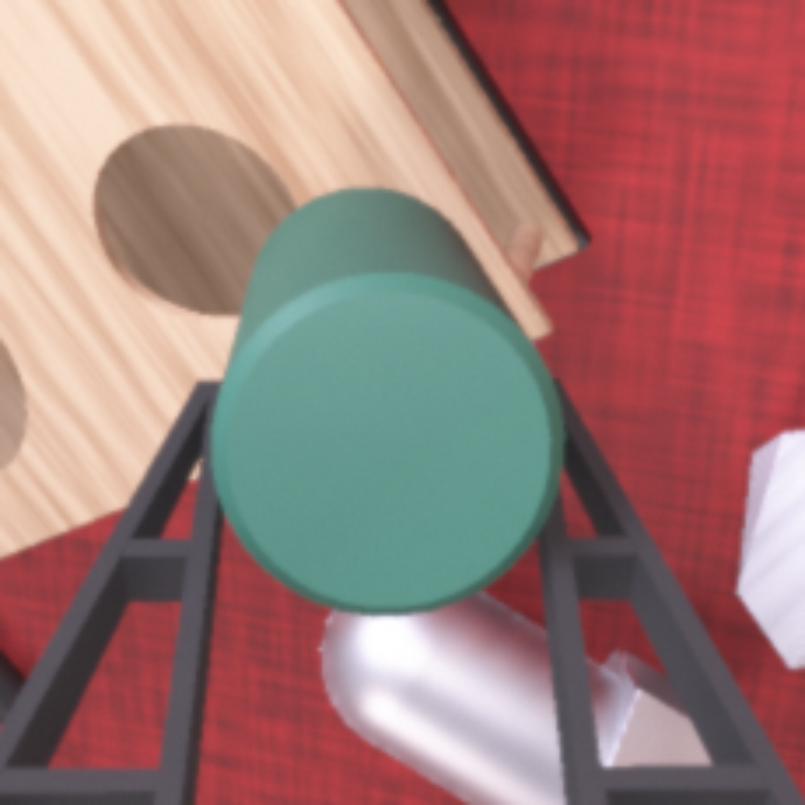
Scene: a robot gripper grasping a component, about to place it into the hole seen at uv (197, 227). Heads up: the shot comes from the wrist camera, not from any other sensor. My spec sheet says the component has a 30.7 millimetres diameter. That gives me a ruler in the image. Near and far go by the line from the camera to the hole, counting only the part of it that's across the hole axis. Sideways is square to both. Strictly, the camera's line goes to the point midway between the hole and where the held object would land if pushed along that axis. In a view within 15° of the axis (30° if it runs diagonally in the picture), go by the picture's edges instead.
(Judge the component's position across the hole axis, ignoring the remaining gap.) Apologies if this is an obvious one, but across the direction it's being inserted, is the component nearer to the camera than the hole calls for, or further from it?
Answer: nearer
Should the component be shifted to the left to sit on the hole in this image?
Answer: Yes
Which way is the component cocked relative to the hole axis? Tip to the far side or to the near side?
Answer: Far side
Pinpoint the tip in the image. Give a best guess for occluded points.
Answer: [365, 302]
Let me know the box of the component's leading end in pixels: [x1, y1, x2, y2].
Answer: [259, 196, 471, 405]
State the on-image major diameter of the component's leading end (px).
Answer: 213
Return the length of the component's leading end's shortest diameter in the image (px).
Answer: 208
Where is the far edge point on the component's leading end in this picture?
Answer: [310, 390]
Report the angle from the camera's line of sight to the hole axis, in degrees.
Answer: 36
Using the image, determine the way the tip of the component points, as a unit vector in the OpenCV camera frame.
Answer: [-0.04, -0.11, 0.99]
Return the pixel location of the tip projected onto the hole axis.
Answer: [154, 281]
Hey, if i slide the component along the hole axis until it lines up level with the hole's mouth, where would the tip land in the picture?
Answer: [396, 244]
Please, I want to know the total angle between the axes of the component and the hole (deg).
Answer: 27
